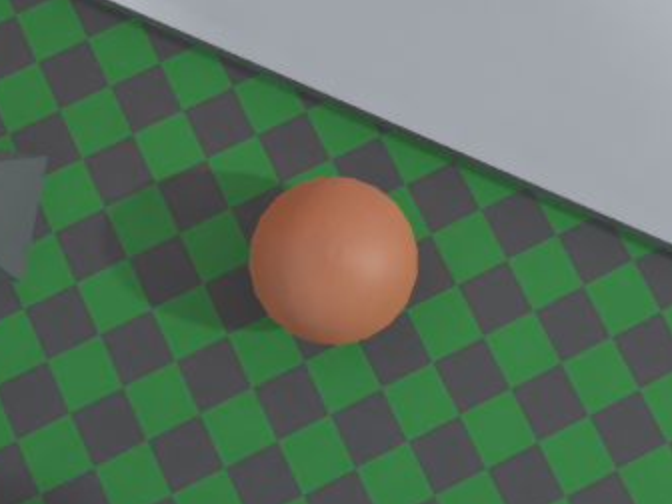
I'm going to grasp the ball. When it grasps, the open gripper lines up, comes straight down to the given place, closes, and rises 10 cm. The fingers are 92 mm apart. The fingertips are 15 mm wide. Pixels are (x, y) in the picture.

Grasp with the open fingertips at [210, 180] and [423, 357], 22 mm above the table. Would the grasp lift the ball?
Yes
